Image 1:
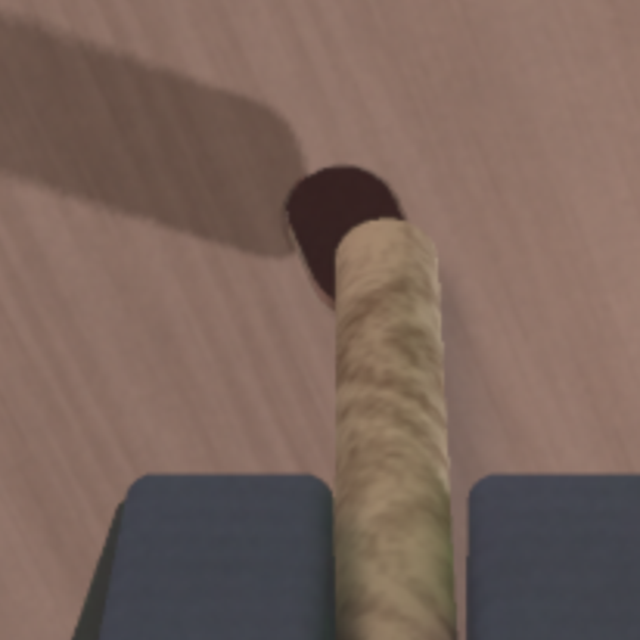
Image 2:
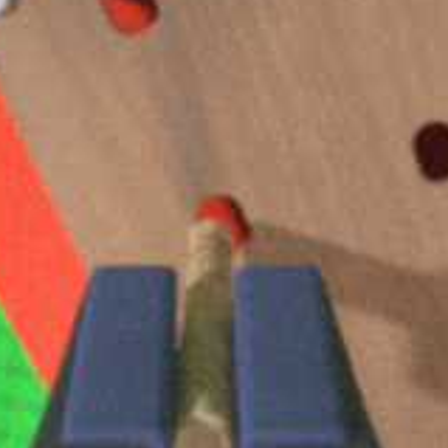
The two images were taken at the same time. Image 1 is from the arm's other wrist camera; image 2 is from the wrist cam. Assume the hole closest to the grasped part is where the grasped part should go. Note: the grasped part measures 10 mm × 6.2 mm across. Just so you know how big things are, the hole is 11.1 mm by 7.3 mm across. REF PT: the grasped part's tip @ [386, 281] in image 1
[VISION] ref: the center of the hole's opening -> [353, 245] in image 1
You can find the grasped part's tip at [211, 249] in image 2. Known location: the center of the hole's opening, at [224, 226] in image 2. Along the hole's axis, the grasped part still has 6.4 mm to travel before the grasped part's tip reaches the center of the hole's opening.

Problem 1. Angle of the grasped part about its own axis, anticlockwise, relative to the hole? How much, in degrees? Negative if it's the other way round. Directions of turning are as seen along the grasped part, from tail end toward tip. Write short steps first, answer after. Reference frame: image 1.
Across its tip, its midline runs from [345, 281] to [427, 280]
Matched to the hole, that would run from [348, 293] to [424, 268]
So it's rolled about 21° clockwise
=> -21
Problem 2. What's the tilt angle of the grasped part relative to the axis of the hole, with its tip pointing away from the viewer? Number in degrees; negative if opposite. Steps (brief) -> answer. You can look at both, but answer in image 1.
Tip at [386, 281]
30 mm back along its center line: [394, 611]
If it were straight, that would be at [383, 533]
The difference has a component of 81.3 px away from the viewer
At about 16.4 px/mm, that's 81.3 / 16.4 = 5.0 mm
Its tail end leans asin(5.0 / 30) = 10° that way, so its tip points toward the viewer
=> -10
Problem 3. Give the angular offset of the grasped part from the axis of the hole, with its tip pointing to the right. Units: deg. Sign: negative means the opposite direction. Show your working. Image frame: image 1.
Tip at [386, 281]
30 mm back along its center line: [394, 611]
If it were straight, that would be at [383, 533]
The difference has a component of 13.7 px to the right
At about 19.31 px/mm, that's 13.7 / 19.31 = 0.7 mm
Its tail end leans asin(0.7 / 30) = 1° that way, so its tip points to the left
=> -1
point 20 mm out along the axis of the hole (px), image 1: [347, 392]
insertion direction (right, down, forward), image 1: [0.00, -0.47, 0.88]
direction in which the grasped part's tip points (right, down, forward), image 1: [-0.02, -0.61, 0.79]
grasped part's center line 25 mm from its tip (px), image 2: [208, 313]
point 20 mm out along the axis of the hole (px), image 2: [227, 292]
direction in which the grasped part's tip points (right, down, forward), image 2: [0.02, -0.32, 0.95]
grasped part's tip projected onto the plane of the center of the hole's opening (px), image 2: [211, 229]
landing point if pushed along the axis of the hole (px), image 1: [386, 238]
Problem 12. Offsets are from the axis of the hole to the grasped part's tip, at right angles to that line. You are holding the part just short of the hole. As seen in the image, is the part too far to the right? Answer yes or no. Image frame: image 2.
No
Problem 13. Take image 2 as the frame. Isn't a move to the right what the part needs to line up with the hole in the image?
Yes
